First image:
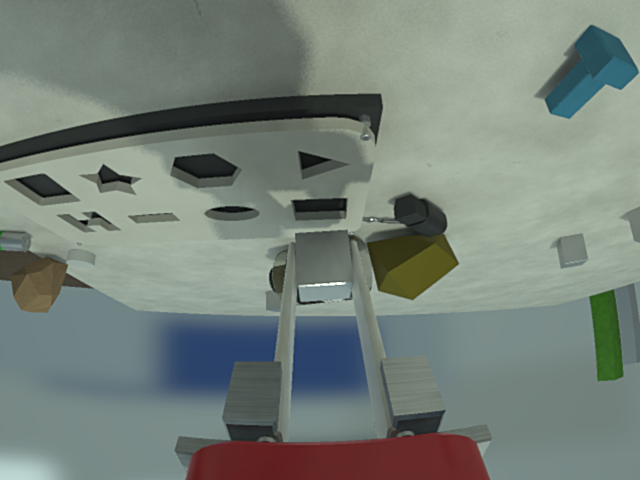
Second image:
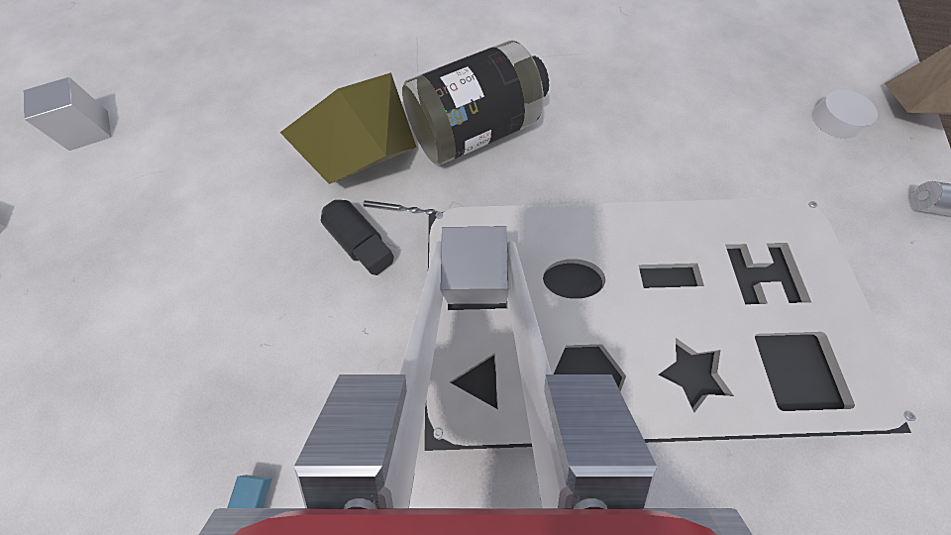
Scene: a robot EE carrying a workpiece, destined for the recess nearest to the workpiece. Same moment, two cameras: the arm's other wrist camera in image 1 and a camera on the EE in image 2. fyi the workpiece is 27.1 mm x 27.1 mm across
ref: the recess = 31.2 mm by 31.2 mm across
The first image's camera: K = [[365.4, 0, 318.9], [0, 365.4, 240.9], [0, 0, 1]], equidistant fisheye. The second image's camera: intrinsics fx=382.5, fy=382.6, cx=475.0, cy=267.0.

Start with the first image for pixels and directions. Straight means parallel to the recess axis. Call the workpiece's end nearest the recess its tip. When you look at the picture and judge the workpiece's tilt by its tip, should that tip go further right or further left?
The tip should go further right.
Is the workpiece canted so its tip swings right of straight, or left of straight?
Left
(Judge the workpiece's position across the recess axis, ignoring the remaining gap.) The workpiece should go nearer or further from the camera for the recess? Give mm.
Further, 6 mm.
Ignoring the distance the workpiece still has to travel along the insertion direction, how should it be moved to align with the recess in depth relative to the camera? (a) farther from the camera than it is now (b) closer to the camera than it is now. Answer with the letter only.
a
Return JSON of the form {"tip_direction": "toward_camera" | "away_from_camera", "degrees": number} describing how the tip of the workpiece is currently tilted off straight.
{"tip_direction": "away_from_camera", "degrees": 7.3}
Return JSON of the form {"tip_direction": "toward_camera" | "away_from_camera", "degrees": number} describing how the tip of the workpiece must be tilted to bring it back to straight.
{"tip_direction": "toward_camera", "degrees": 7.3}
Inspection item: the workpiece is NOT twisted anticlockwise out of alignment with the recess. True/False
True
